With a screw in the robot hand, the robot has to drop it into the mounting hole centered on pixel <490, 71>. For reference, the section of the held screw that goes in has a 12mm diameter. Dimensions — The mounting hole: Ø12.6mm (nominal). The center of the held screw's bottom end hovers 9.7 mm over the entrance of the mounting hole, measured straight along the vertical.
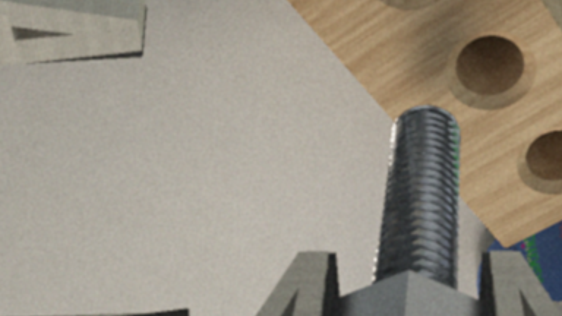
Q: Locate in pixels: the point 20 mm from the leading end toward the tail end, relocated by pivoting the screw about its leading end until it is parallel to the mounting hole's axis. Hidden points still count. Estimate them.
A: (430,205)

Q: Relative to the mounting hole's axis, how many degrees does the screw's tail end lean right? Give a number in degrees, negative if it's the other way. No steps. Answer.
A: -4

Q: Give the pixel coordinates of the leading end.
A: (427,130)

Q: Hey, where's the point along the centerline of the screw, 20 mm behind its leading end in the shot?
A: (421,207)

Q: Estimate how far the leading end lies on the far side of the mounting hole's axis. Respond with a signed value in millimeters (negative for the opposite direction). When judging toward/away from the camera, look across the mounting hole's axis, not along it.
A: +4.7

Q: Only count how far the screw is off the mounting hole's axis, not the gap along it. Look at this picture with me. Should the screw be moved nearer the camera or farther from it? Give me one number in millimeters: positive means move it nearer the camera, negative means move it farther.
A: +4.7 mm

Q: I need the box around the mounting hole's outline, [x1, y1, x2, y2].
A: [456, 40, 525, 101]

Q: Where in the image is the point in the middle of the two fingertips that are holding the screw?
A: (409,289)

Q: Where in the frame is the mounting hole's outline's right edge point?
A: (525,67)

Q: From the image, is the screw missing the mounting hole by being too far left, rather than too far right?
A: Yes

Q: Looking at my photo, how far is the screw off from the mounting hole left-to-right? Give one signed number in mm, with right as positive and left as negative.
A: -12.3 mm

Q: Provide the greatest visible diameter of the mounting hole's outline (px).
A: 70

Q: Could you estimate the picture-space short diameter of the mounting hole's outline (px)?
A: 60

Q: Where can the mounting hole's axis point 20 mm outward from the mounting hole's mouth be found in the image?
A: (502,135)

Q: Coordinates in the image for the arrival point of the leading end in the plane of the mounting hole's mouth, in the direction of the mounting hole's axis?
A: (426,101)

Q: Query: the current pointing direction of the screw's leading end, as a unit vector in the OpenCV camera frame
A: [0.06, -0.61, 0.79]

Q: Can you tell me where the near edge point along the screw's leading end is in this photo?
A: (423,103)

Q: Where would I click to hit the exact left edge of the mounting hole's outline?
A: (456,75)

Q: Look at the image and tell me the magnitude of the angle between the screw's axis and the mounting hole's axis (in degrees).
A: 4

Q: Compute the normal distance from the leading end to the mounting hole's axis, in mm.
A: 13.1
